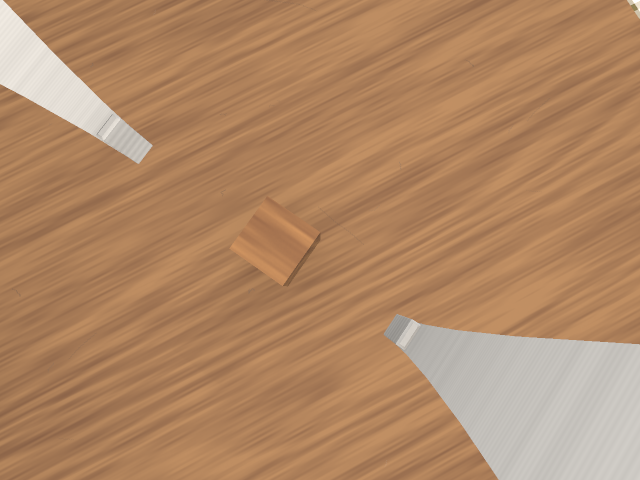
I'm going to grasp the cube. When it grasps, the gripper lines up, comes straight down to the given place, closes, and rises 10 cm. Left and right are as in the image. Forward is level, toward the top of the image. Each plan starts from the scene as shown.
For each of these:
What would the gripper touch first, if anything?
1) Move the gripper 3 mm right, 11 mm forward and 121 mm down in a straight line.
The table
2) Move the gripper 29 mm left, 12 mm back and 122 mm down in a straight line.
The table
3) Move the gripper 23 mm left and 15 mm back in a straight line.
Nothing
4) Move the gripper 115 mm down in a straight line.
The table
